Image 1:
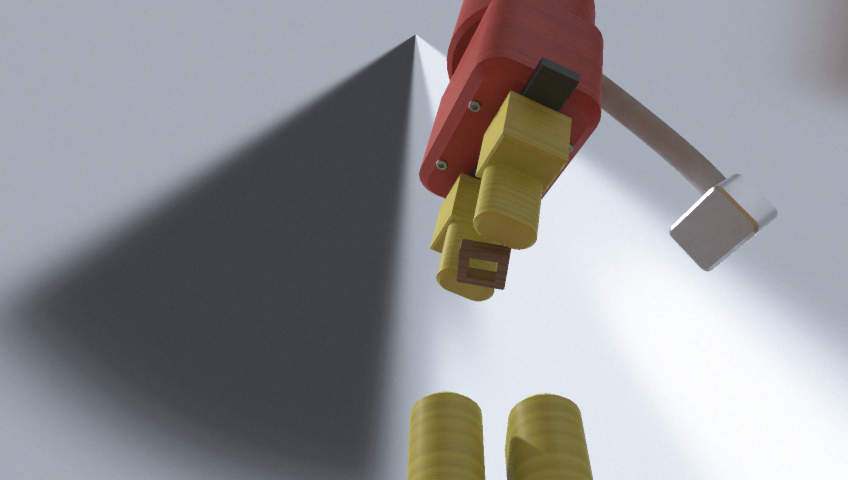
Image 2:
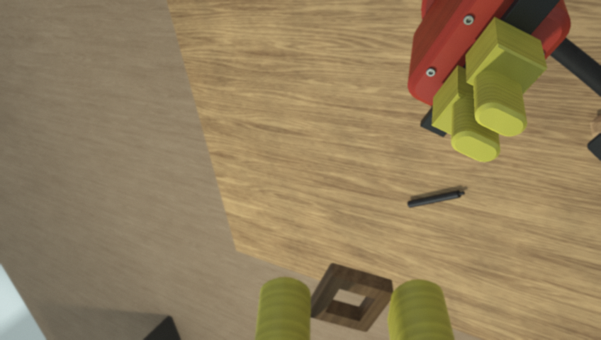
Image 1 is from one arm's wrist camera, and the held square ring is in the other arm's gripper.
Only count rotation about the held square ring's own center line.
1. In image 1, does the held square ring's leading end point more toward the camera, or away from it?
toward
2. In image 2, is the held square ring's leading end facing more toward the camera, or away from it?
away
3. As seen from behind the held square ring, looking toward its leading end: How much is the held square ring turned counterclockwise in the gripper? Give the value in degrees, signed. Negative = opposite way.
-20
